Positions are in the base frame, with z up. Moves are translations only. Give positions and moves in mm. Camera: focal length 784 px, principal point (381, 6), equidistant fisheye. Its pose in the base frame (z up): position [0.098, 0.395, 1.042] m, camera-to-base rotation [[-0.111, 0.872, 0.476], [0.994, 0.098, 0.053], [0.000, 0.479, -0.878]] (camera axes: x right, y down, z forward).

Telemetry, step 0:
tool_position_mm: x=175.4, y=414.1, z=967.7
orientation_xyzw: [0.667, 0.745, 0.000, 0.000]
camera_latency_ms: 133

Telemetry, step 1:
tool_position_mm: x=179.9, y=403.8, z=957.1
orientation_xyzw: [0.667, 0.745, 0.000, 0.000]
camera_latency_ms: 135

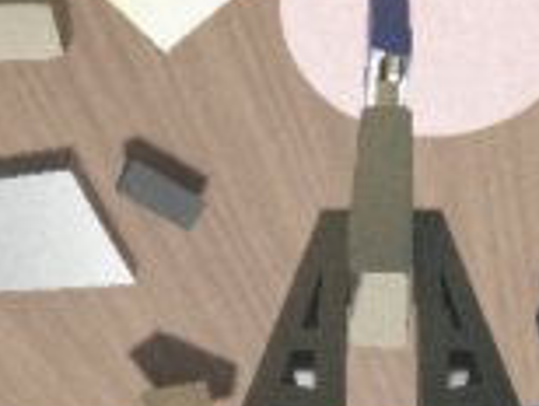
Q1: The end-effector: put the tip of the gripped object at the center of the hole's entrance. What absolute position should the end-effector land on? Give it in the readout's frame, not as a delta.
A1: x=179.8, y=403.8, z=950.3
